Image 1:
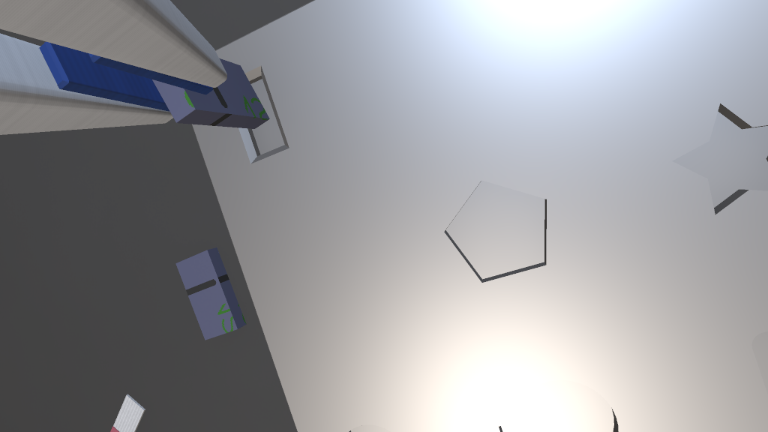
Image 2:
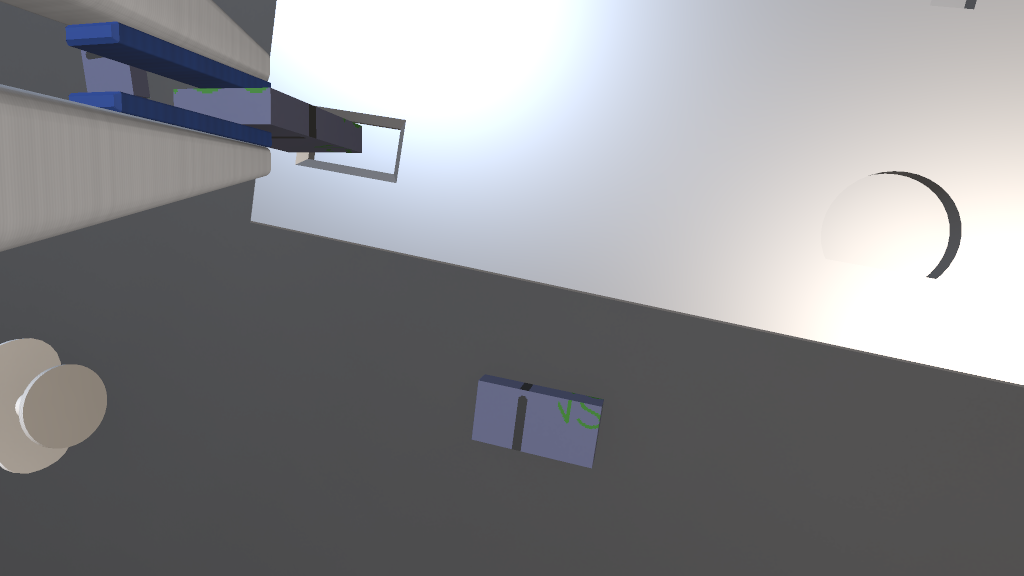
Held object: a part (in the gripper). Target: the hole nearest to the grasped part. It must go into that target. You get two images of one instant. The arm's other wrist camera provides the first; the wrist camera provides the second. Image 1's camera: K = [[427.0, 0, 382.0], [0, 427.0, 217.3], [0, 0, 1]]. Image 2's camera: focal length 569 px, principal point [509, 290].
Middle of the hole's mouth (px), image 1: [255, 115]
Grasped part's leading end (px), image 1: [247, 97]
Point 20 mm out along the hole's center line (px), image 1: [206, 102]
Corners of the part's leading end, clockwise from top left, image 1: [225, 76], [240, 65], [270, 119], [254, 129]
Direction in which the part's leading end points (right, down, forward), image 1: [0.22, -0.16, 0.96]
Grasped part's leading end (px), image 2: [324, 139]
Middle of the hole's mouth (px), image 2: [348, 142]
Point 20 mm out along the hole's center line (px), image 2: [283, 123]
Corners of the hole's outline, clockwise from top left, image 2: [309, 113], [396, 127], [390, 173], [303, 157]
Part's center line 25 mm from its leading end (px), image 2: [243, 113]
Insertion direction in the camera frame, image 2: [0.25, -0.09, 0.96]
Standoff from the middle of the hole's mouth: 0.7 mm
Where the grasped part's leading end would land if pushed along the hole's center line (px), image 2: [326, 139]
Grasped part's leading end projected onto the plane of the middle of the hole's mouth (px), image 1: [249, 98]
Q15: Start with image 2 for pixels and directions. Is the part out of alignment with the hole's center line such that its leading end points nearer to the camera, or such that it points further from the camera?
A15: Further
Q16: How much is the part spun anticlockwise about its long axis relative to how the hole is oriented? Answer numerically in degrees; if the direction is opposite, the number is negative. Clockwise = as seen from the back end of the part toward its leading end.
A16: 9
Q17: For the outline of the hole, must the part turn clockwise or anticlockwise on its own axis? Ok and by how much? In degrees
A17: Clockwise, 9°
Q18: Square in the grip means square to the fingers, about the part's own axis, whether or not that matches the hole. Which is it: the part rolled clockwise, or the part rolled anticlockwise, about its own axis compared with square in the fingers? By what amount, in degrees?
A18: 0°
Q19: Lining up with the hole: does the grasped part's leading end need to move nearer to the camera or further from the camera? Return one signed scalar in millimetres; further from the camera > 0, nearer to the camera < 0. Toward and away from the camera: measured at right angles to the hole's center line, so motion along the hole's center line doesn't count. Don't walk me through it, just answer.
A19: -4.8
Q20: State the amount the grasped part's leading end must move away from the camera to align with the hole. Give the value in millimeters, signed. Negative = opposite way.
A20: -4.8
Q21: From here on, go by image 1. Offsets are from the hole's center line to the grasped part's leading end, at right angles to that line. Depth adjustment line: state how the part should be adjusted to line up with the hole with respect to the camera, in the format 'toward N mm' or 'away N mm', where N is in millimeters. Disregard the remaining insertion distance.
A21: toward 3.0 mm
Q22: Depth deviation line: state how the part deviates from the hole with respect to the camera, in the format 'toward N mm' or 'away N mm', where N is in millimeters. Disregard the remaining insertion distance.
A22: away 3.0 mm
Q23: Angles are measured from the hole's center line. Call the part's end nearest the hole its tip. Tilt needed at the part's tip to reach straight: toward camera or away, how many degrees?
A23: Toward, 3°
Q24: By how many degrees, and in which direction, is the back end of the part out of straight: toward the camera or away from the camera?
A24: 3°, toward the camera
